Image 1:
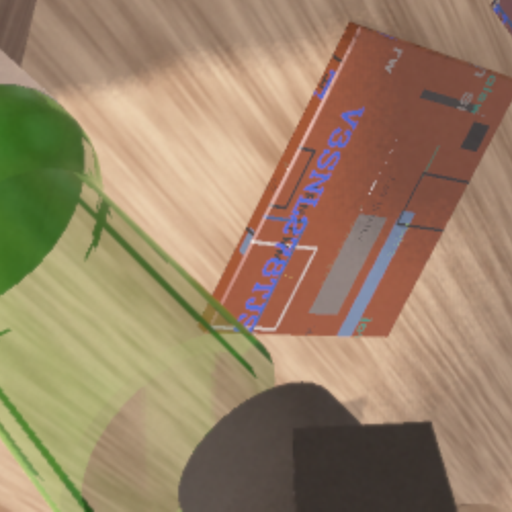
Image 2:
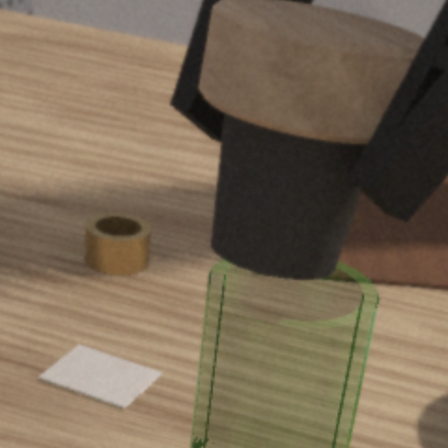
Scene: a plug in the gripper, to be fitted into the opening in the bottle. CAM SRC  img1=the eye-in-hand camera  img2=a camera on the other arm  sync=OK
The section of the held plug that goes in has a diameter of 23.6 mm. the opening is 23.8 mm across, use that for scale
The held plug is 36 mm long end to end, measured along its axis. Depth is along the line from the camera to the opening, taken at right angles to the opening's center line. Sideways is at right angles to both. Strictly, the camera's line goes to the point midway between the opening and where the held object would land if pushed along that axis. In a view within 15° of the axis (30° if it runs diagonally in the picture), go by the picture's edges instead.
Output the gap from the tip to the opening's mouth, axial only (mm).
7.5 mm
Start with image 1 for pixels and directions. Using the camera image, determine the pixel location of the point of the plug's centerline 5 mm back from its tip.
(284, 489)
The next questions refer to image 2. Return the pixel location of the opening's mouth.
(293, 286)
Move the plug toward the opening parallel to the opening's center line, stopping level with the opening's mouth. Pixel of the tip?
(267, 296)
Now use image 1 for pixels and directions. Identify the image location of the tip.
(260, 455)
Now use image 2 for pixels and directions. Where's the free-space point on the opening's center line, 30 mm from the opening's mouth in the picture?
(321, 111)
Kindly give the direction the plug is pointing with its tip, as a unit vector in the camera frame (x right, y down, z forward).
[-0.17, 0.86, 0.48]
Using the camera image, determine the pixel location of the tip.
(273, 254)
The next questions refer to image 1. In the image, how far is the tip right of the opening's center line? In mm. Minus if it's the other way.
+5.9
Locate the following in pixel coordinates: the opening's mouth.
(174, 442)
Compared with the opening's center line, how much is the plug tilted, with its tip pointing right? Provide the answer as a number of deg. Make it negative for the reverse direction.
+7
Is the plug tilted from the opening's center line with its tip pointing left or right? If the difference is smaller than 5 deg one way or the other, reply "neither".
Right
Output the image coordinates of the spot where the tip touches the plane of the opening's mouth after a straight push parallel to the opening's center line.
(220, 412)
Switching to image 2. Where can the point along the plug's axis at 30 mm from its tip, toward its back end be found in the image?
(314, 65)
